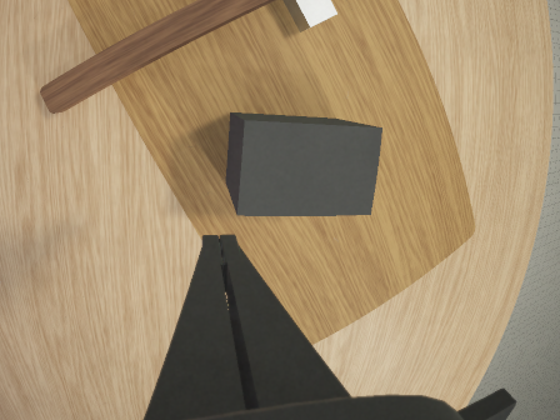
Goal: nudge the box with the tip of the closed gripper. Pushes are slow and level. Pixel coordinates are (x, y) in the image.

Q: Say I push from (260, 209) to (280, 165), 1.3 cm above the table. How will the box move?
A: It slides along with almost no turn.

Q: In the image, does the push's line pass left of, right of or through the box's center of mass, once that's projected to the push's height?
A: Through it

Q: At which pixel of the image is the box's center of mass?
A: (295, 159)
